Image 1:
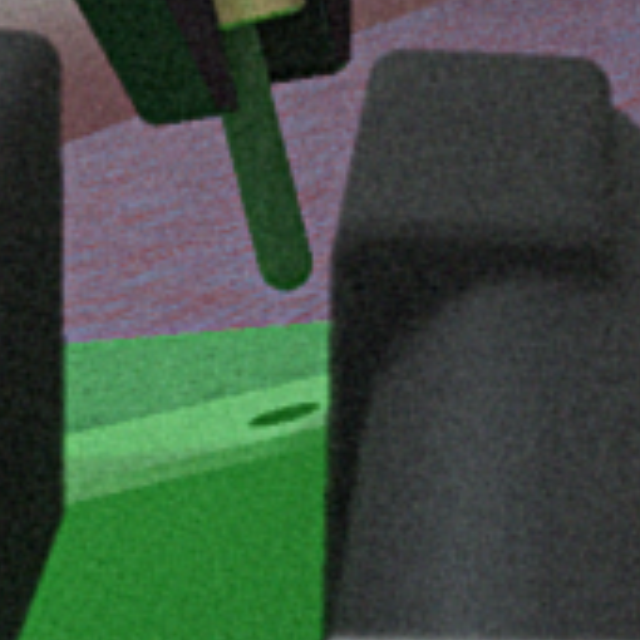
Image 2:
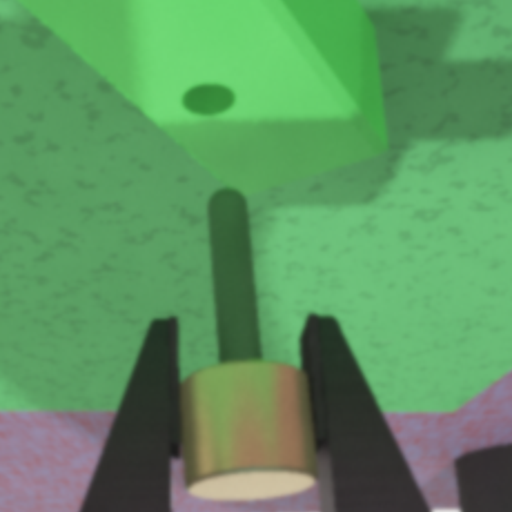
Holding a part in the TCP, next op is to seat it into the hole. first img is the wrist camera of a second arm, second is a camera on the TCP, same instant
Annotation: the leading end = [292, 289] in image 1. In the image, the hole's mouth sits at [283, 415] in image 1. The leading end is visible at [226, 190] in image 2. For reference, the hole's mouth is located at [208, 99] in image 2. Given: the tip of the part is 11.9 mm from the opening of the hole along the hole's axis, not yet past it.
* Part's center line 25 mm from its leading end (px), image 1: [230, 42]
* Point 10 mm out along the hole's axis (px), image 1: [259, 317]
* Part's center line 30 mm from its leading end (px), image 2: [244, 407]
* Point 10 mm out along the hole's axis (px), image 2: [211, 165]
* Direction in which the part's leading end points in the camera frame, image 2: [-0.05, -0.93, 0.35]
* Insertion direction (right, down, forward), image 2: [-0.02, -0.94, 0.33]
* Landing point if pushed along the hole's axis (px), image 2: [222, 113]
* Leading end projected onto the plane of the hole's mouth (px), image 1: [320, 406]
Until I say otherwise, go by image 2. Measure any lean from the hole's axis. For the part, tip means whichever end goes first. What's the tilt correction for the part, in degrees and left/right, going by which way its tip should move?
2.0° right
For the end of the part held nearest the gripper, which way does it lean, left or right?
right
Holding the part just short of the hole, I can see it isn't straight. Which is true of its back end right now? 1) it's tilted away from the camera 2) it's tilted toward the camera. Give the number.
2
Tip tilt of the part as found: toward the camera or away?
As found, the tip is tilted 1.5° away from the camera.
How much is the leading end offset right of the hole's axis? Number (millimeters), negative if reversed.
1.8
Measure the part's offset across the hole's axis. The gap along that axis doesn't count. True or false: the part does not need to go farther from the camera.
True
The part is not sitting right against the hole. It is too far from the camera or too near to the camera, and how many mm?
Too far from the camera, by 3.3 mm.
